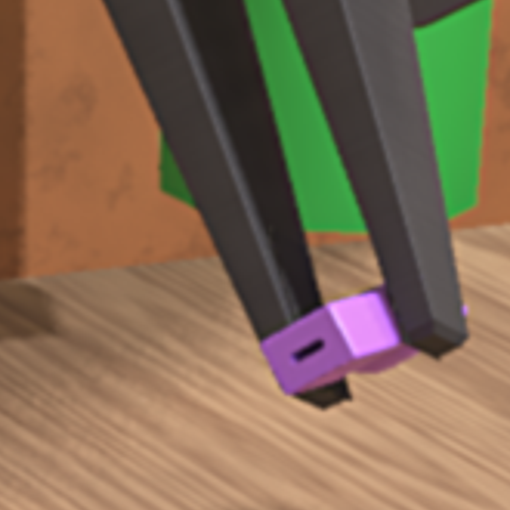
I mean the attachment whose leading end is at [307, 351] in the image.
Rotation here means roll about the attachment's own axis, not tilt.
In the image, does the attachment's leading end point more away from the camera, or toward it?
toward
